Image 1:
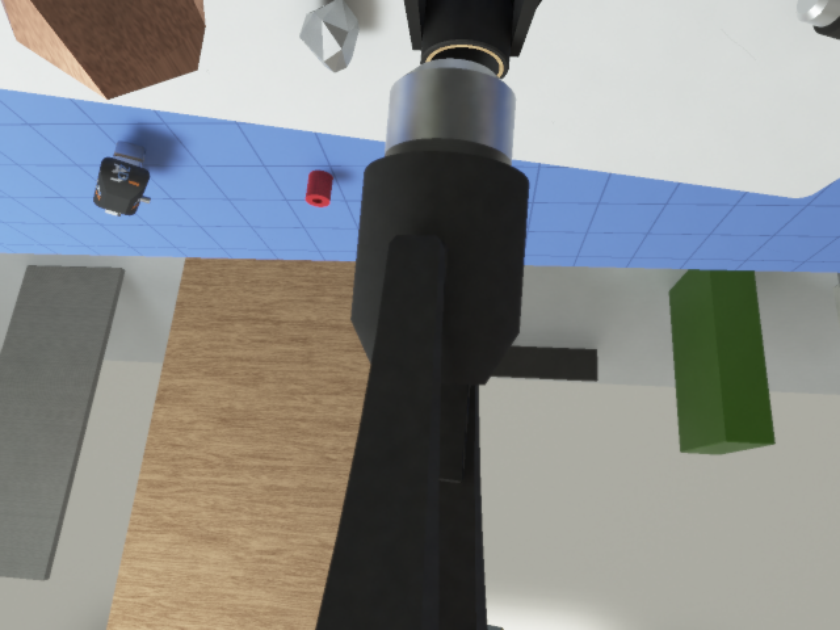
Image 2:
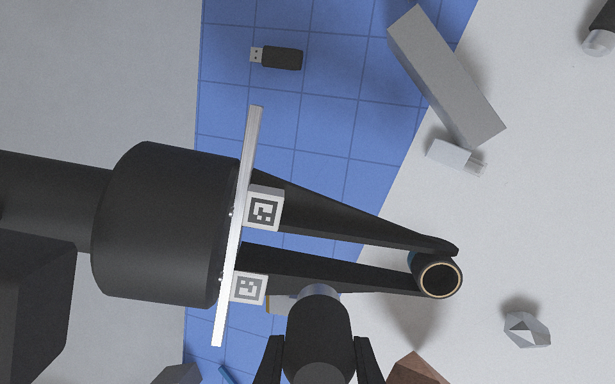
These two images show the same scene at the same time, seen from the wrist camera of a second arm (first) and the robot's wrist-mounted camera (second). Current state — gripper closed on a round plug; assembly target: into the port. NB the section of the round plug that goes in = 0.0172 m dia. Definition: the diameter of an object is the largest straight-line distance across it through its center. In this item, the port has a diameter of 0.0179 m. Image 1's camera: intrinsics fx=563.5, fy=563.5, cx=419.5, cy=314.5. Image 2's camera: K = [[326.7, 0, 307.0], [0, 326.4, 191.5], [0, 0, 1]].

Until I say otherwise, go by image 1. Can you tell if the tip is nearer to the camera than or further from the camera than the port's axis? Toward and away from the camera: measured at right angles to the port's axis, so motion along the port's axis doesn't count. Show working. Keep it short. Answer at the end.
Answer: Image 1: tip at [453, 82], port at [464, 67]
Image 2: tip at [318, 299], port at [440, 280]
Let g be the gap along the axis, d the offset away from image 1's camera, and s the offset to the right in image 1
s ≈ -1.6 mm
In image 1 it looks 1.9 mm out along the axis: 0.86 g + 0.5 d = 1.9
In image 2 it looks -44.1 mm across the axis (right is positive): 0.69 d + 0.72 s = -44.1
Solving: g = 38.4 mm, d = -62.2 mm
Answer: Nearer
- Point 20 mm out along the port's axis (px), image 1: [457, 142]
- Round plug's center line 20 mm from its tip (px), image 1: [442, 225]
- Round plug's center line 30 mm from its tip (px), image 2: [318, 355]
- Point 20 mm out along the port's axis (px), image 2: [455, 303]
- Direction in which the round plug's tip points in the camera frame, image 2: [0.03, -0.26, 0.97]
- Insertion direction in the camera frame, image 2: [0.06, -0.26, 0.96]
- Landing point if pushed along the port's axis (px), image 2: [320, 255]
